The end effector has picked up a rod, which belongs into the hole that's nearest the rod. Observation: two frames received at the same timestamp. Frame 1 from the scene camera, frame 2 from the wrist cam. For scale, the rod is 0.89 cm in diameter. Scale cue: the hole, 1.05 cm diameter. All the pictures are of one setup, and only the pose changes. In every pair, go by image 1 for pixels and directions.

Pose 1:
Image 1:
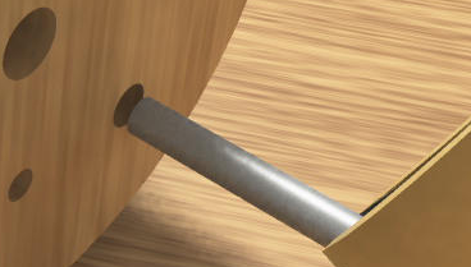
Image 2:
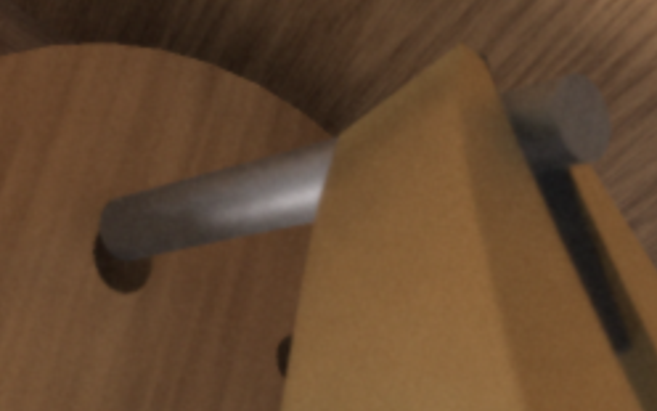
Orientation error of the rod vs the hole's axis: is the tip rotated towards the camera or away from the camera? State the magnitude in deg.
0°
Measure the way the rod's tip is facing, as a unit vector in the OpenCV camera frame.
[-0.72, -0.40, 0.56]

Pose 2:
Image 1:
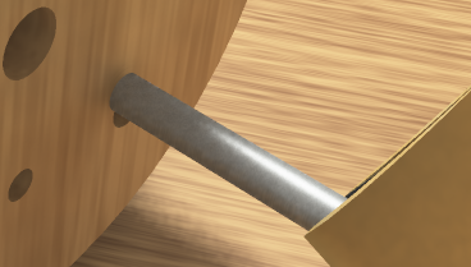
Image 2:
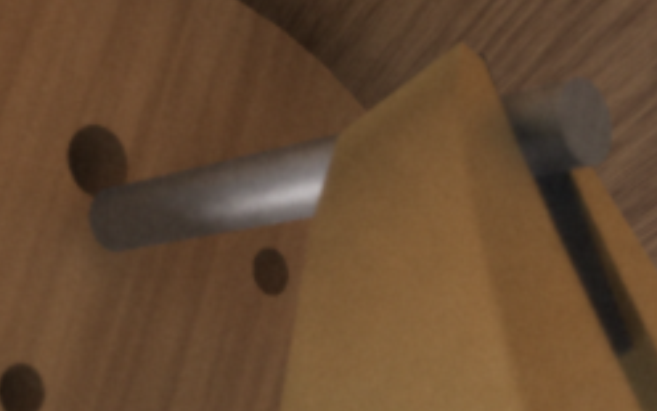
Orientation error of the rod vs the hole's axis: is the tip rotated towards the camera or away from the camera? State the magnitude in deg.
Away, 2°
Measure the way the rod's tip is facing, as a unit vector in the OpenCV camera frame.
[-0.70, -0.42, 0.59]

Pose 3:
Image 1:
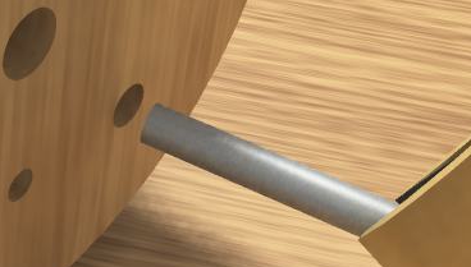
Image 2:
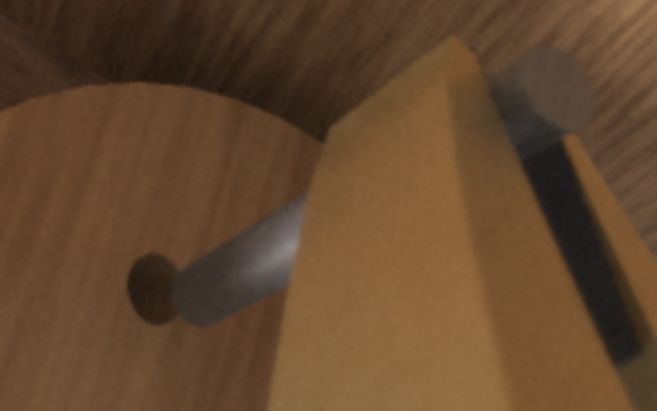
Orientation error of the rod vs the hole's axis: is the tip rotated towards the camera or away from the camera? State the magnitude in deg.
Towards, 13°
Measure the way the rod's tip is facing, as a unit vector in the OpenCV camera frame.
[-0.86, -0.35, 0.36]
